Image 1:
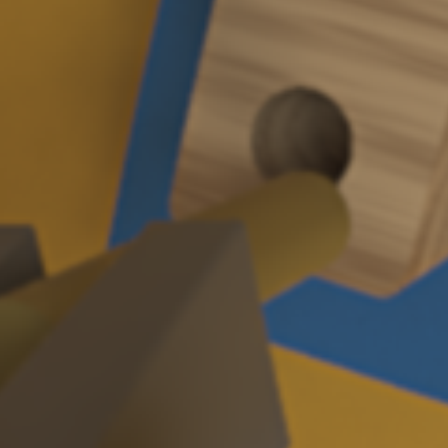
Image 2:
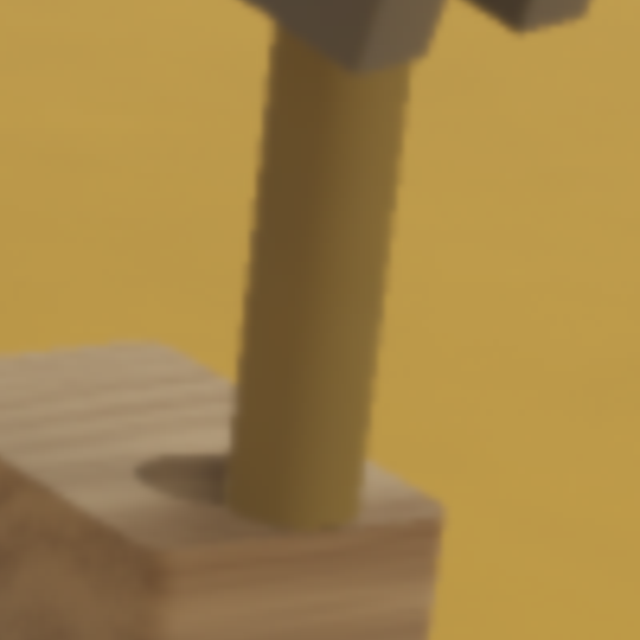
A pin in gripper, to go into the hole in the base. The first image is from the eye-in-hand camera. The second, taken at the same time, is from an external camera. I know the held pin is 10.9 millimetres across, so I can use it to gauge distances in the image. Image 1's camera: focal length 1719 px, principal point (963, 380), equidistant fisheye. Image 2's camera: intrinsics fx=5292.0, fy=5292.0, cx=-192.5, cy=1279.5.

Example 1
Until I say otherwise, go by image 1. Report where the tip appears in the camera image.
(304, 221)

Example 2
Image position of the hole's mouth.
(301, 143)

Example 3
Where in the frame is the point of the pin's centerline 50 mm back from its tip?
(74, 338)

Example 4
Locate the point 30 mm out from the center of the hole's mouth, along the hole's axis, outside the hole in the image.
(180, 189)

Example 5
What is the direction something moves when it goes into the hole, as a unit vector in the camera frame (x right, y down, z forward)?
[0.01, -0.27, 0.96]

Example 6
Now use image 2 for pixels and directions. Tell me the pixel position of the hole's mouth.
(210, 478)

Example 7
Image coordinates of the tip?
(291, 504)

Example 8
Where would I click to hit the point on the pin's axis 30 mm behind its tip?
(332, 135)

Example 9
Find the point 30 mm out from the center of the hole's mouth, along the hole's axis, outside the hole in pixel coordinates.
(250, 111)

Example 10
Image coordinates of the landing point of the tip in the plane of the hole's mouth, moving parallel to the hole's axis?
(291, 507)

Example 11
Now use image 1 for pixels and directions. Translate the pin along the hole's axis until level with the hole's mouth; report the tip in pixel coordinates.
(305, 220)

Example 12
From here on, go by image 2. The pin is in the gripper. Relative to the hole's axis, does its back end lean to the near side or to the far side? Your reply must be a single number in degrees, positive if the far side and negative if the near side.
-1

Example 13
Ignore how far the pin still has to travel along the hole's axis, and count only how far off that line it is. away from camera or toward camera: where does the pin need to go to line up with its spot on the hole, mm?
away from camera, 5.0 mm

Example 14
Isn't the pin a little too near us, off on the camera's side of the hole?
Yes
